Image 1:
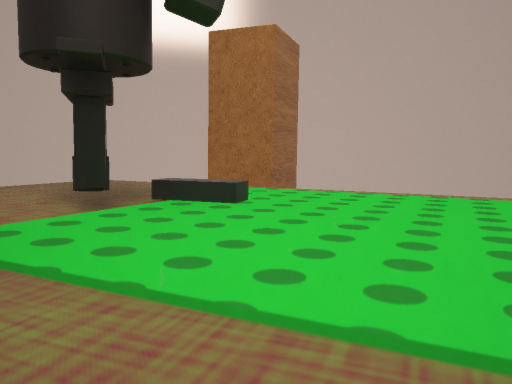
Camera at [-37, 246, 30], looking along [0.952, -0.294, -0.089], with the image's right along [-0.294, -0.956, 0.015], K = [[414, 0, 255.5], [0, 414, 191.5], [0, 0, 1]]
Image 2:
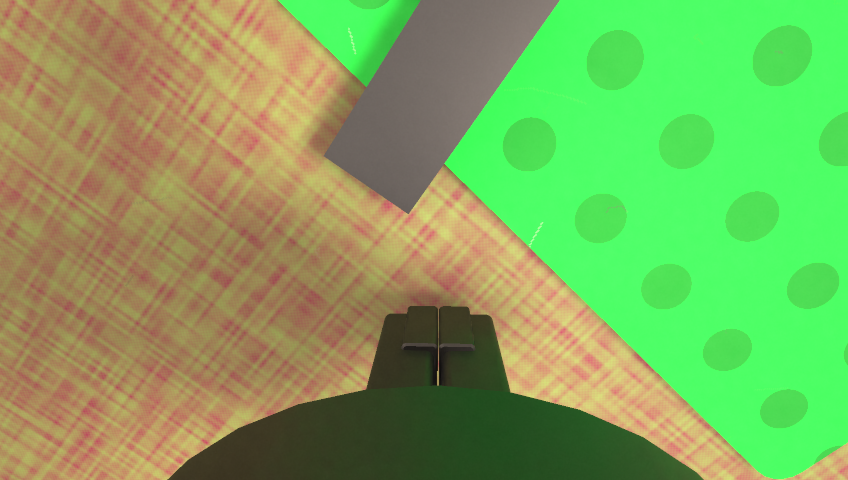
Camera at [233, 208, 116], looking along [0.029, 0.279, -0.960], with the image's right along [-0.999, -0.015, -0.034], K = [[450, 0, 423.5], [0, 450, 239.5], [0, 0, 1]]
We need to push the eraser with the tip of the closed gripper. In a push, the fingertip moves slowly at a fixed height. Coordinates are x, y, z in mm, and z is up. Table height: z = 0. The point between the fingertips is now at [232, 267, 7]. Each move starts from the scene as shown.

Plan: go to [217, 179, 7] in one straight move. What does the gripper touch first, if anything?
The eraser

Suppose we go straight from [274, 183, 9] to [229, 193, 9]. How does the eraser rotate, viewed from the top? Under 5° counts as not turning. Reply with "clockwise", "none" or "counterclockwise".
clockwise

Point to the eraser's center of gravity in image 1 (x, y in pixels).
[200, 189]
